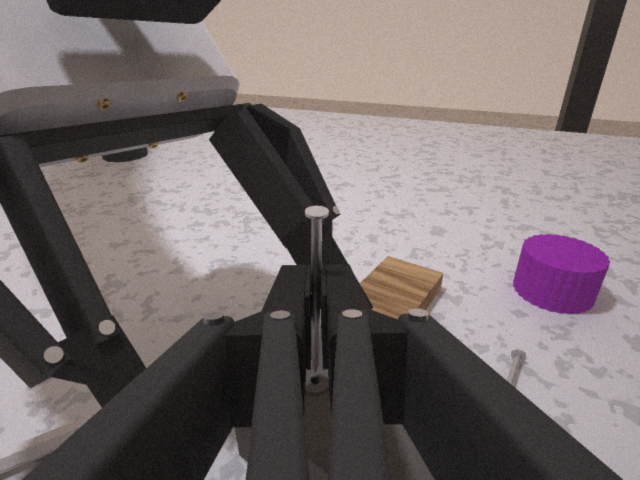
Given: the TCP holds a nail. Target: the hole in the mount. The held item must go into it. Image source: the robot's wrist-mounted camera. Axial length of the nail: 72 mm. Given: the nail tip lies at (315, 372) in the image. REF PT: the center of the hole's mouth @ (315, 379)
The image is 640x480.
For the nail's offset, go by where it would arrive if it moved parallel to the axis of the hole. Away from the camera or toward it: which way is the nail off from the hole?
away

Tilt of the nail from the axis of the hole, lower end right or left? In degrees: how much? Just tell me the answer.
left, 1.2°

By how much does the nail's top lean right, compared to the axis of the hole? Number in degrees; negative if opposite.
1.2

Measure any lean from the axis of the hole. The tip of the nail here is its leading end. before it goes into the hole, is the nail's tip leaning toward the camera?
no

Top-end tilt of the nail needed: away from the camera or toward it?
The top end needs tilting 2.4° away from the camera.

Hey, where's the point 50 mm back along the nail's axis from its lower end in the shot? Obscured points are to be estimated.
(316, 269)

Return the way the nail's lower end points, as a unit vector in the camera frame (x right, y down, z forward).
[-0.01, 0.85, 0.52]

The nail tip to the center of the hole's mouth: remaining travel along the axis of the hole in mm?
2 mm

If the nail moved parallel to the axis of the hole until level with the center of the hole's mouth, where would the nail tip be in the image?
(315, 375)

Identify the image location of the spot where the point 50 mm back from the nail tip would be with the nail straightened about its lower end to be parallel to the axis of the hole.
(313, 266)
